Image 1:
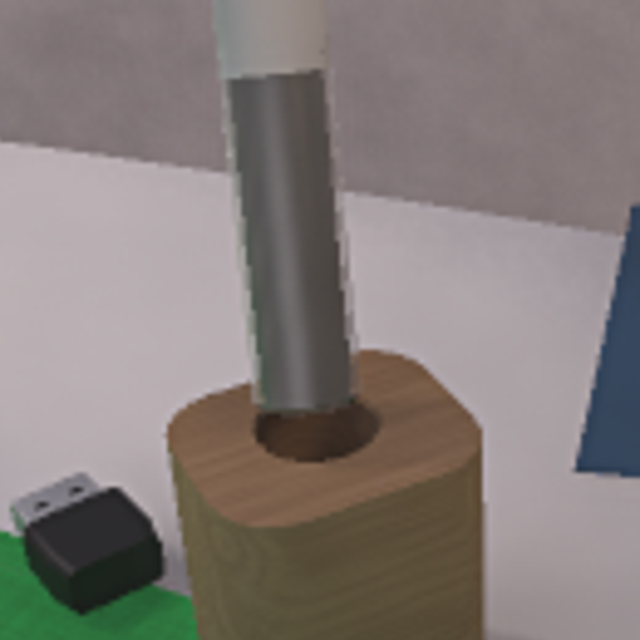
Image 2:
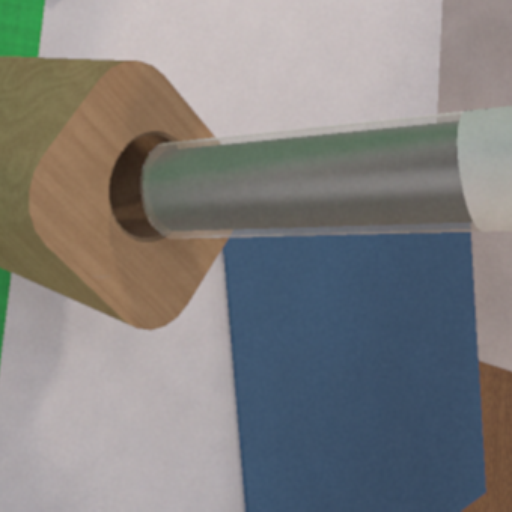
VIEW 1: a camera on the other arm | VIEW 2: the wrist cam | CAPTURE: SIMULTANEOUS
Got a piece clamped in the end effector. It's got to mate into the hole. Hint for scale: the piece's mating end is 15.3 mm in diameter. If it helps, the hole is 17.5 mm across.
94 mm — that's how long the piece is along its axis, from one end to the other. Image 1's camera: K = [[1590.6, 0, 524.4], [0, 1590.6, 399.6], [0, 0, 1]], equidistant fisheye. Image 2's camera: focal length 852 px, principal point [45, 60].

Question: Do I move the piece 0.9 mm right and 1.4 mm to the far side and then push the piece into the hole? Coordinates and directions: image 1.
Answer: No. Swing the piece's rear end 20° to the near side, pivoting on its leading end. Then make that move, and push it straight in.
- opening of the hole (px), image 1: [316, 424]
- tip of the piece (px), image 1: [308, 402]
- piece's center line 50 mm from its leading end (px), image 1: [273, 48]
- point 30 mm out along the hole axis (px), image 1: [301, 240]
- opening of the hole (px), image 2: [152, 186]
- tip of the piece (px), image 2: [164, 190]
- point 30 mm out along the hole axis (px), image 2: [293, 218]
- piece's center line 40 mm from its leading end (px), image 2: [421, 174]
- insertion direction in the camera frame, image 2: [-0.55, -0.02, 0.84]
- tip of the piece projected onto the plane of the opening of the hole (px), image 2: [145, 186]
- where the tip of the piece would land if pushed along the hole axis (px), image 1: [311, 430]
